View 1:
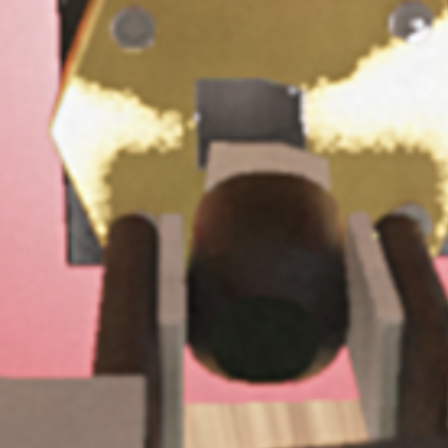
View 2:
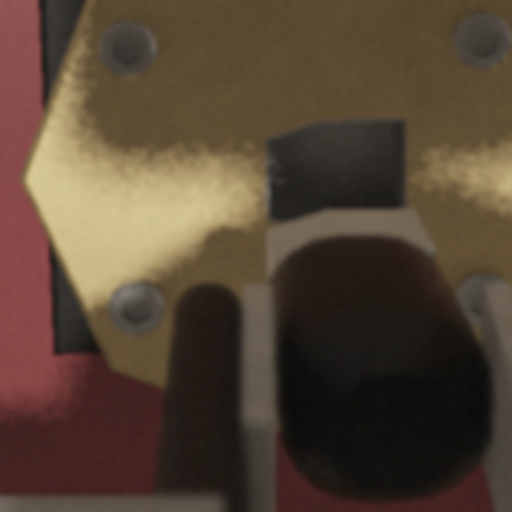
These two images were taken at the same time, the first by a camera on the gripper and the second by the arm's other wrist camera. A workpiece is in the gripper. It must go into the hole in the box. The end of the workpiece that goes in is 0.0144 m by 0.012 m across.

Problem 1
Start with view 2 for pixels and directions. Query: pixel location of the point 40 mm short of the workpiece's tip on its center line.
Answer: (389, 410)
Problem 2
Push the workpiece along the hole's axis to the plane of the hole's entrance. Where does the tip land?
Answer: (329, 180)
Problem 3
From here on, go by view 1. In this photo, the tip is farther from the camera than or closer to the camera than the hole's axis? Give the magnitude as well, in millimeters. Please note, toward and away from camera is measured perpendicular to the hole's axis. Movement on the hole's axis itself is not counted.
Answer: 0 mm
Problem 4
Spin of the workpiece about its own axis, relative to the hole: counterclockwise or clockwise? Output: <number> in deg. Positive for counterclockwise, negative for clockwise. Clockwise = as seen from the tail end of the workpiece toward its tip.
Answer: -1
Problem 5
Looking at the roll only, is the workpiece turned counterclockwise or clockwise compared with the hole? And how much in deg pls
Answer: Clockwise, 1°
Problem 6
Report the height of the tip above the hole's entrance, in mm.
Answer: 32 mm
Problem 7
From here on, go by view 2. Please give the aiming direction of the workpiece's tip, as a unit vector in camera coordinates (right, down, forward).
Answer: [-0.06, -0.16, 0.98]
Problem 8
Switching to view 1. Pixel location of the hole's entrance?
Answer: (251, 123)
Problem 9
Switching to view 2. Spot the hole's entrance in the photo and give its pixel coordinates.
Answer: (336, 178)
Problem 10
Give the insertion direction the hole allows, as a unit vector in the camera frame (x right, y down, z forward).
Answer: [0.00, -0.20, 0.98]
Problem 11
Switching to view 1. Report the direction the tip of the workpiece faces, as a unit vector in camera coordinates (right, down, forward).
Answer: [0.06, -0.23, 0.97]
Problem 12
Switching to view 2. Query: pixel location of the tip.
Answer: (339, 269)
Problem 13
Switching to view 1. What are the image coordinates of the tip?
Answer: (268, 189)
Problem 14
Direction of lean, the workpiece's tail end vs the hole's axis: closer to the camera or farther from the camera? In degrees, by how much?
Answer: Farther, 1°
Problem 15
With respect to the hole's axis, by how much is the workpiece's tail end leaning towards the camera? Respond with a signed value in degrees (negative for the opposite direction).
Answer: -1
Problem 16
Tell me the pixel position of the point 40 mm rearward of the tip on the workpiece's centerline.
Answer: (265, 319)
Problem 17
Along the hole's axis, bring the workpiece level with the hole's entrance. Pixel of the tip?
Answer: (256, 121)
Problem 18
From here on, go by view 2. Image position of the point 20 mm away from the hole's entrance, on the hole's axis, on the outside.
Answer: (343, 230)
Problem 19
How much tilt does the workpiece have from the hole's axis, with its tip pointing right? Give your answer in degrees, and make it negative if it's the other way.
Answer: -4
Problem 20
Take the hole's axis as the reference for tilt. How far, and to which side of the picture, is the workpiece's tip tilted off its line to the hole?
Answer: 4° to the left
